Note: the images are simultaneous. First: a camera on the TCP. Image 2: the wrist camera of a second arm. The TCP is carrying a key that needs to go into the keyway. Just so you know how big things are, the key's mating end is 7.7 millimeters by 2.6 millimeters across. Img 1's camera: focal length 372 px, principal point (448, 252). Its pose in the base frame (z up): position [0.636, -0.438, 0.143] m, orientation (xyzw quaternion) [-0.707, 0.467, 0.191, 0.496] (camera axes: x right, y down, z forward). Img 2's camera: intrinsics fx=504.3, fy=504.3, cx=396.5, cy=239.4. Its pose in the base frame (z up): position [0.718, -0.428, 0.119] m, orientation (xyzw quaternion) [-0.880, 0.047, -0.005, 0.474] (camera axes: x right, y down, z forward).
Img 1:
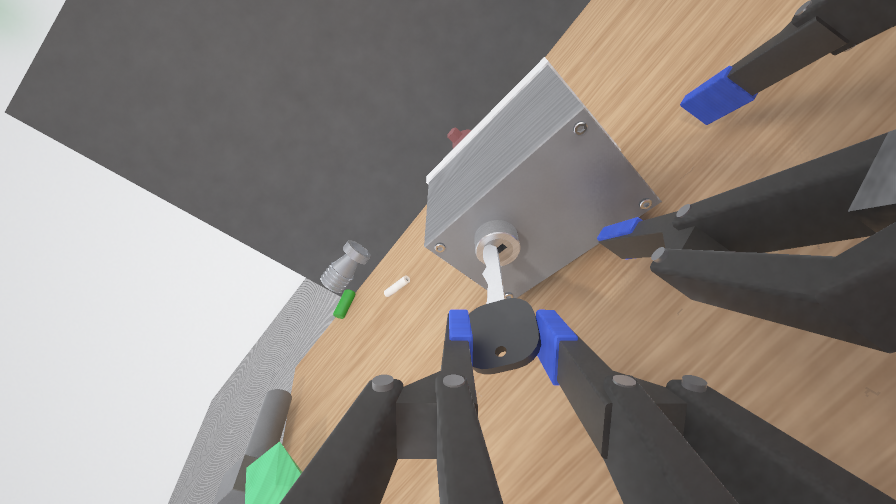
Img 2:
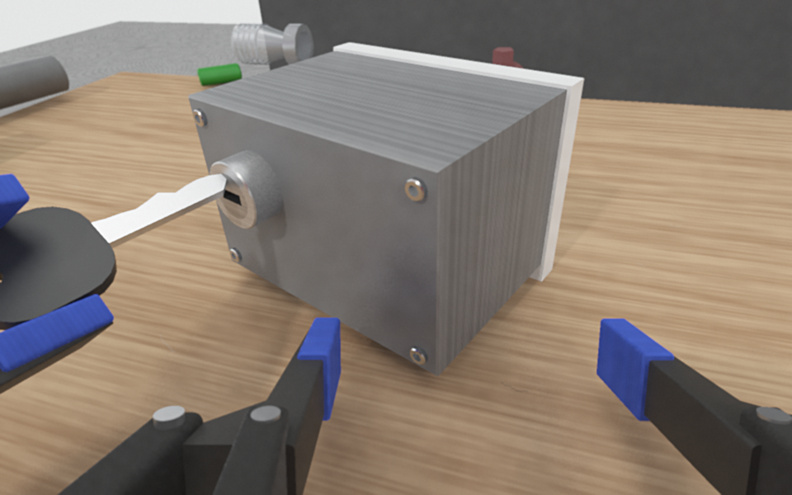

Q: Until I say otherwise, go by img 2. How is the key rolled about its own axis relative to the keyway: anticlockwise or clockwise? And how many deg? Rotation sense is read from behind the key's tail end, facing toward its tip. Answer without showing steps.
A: 24° clockwise
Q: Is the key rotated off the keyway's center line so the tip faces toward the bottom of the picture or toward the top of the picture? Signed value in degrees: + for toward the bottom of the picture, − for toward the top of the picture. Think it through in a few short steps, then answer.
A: Tip at (223, 179)
50 mm back along its center line: (23, 270)
If it were straight, that would be at (23, 268)
The difference has a component of 1.1 px toward the bottom of the picture
At about 4.94 px/mm, that's 1.1 / 4.94 = 0.2 mm
Its tail end leans asin(0.2 / 50) = 0° that way
Answer: 0
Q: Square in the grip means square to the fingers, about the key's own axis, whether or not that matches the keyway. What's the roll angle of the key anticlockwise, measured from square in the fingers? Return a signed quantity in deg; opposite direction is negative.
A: 24
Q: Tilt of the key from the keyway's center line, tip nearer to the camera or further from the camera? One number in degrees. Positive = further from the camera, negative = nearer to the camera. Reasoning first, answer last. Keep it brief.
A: If it were straight, the key would be seen about 63° from end-on
It's seen about 64° from end-on
Its tail end leans 64 - 63 = 1° further from the camera, so its tip points nearer to the camera
Answer: -1
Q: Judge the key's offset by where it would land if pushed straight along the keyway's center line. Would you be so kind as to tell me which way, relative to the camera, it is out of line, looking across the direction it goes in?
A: Toward the camera
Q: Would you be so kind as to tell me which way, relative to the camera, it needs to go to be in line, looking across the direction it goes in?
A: Away from the camera
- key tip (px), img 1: (488, 247)
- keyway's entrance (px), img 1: (498, 250)
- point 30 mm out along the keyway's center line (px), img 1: (506, 299)
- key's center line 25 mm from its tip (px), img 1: (493, 287)
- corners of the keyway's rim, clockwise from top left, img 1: (488, 254), (502, 243), (507, 247), (493, 257)
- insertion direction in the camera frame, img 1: [0.00, -0.64, 0.77]
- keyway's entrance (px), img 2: (231, 196)
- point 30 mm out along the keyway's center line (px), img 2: (127, 246)
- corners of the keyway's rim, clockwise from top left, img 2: (221, 187), (239, 195), (242, 206), (223, 197)
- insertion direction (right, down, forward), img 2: [0.62, -0.45, 0.64]
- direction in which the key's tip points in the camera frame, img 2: [0.63, -0.46, 0.62]
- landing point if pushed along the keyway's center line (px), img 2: (224, 179)
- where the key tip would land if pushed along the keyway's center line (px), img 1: (488, 246)
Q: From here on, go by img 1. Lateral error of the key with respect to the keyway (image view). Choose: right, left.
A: Left
